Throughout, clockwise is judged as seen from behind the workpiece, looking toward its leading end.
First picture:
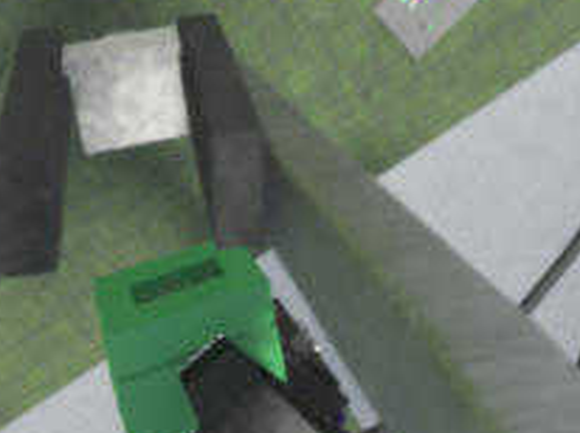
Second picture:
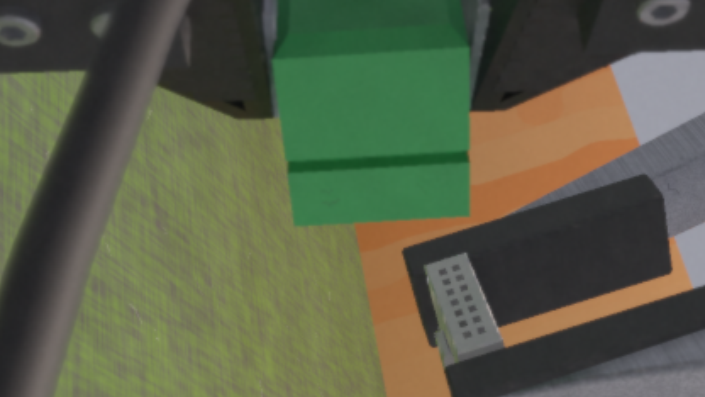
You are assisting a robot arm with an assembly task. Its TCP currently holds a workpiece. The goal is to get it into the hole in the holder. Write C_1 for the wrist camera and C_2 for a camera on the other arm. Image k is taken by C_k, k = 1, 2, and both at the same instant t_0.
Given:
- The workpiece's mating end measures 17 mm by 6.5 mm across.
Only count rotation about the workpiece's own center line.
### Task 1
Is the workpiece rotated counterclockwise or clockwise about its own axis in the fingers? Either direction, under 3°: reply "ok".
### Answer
ok
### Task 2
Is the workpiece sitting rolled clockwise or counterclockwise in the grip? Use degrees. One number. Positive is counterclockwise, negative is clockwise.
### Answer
0
